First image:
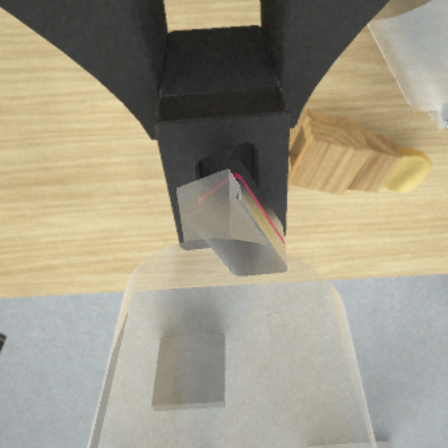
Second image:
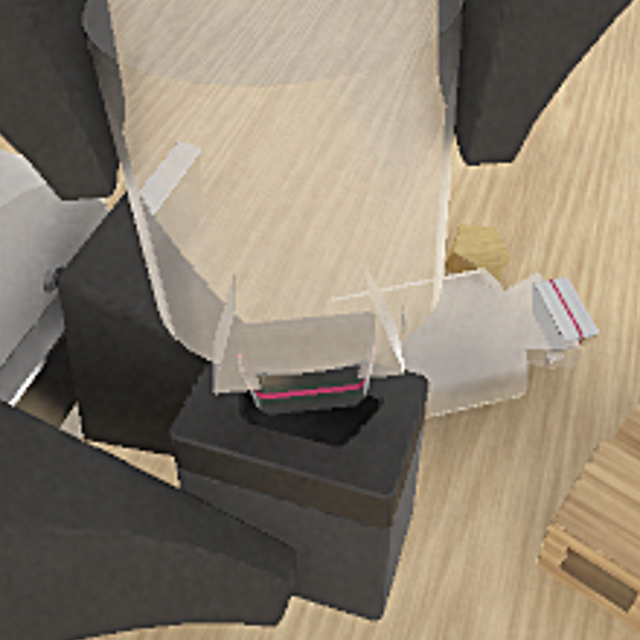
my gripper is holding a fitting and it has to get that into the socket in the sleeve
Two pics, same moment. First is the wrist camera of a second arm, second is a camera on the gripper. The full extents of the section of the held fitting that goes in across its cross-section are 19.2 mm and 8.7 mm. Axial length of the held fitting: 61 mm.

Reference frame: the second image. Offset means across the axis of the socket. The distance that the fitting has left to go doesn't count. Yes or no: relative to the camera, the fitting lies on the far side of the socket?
Yes
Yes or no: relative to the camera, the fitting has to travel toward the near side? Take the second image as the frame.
Yes
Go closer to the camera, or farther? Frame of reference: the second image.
Closer.
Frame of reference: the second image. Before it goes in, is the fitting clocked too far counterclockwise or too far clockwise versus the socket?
counterclockwise
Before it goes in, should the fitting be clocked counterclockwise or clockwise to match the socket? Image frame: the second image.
clockwise
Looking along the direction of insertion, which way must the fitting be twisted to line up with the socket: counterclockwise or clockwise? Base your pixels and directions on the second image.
clockwise
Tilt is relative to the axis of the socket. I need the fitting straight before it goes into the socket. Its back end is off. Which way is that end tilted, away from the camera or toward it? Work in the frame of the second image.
Toward the camera.
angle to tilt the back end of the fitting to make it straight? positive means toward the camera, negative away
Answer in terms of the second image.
-4°
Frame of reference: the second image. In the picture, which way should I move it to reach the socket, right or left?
left
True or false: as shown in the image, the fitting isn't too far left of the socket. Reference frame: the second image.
True
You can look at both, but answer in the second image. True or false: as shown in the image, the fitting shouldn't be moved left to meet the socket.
False
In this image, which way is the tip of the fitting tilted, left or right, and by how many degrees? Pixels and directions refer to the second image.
Right, 3 degrees
